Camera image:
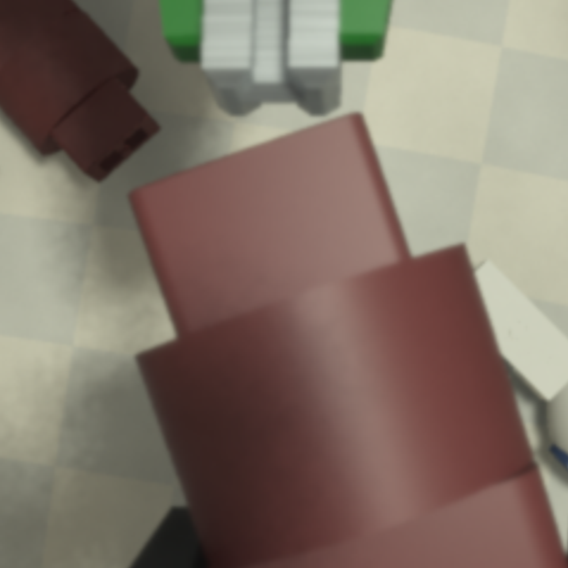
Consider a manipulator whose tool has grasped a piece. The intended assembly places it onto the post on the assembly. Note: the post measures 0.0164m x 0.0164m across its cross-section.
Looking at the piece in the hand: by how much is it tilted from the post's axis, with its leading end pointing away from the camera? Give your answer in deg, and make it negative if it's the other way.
-7
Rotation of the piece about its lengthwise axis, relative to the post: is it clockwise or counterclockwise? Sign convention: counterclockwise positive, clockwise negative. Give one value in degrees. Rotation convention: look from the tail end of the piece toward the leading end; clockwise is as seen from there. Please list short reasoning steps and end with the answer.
Across its leading end, its midline runs from (143, 201) to (362, 125)
Matched to the post, that would run from (143, 201) to (362, 126)
So it's rolled about 1° counterclockwise
Final answer: 1
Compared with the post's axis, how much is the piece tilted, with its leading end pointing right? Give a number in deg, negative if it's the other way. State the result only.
-20
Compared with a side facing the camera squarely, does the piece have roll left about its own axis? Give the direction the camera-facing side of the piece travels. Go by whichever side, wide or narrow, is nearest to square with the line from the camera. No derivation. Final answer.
yes
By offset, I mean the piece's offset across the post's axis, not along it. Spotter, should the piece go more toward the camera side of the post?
No
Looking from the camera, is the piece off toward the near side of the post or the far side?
Near side
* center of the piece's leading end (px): (252, 162)
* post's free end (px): (274, 102)
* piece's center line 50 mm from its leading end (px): (387, 557)
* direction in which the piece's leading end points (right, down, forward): [-0.32, -0.92, -0.21]
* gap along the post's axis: 10.5 mm
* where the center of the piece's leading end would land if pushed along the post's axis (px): (254, 79)
